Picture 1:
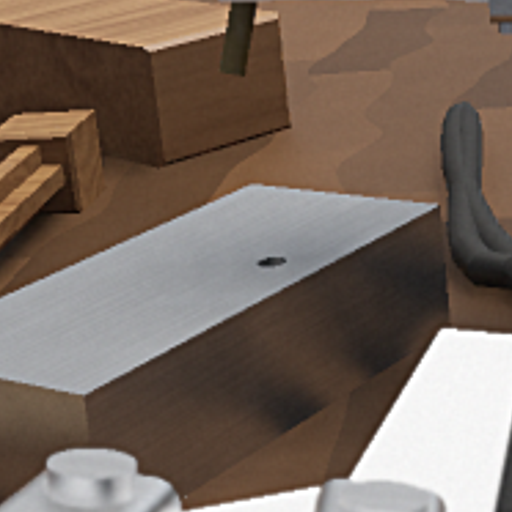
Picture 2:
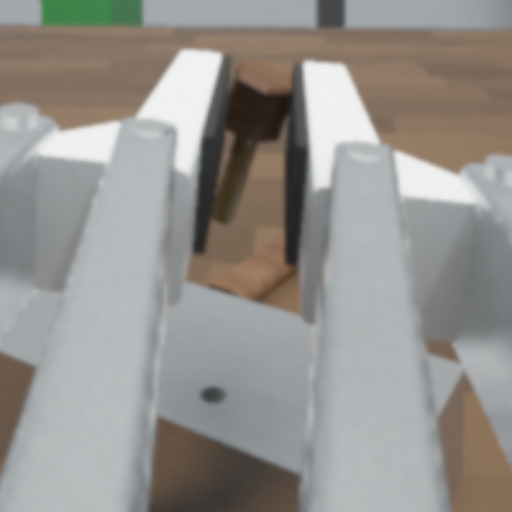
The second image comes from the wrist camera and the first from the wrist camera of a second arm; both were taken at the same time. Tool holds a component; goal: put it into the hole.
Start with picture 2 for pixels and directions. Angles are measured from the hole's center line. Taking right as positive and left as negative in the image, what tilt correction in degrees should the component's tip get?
14.8°

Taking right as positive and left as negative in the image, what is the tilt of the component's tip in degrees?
-14.8°

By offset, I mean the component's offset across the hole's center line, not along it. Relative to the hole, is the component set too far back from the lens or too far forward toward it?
Too far back from the lens, 3.0 mm.

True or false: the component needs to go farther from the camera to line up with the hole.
False

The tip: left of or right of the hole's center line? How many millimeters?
Right, 1.8 mm

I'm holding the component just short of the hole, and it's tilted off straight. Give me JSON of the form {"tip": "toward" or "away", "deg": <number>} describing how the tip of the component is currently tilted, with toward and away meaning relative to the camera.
{"tip": "away", "deg": 14.5}

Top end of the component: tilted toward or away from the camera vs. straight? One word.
toward

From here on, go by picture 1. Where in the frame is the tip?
(232, 74)

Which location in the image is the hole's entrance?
(272, 261)

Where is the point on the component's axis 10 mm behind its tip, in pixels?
(242, 10)

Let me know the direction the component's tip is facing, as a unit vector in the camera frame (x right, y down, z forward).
[-0.17, 0.99, 0.03]

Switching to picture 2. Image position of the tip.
(222, 216)

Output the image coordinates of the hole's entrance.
(213, 395)

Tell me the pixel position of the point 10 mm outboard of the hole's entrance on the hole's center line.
(212, 339)

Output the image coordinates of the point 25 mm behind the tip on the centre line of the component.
(262, 89)

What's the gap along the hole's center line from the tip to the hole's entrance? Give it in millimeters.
30.0 mm

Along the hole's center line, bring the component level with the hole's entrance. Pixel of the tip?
(223, 384)

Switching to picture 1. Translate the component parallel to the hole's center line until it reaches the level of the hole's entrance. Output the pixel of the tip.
(254, 259)
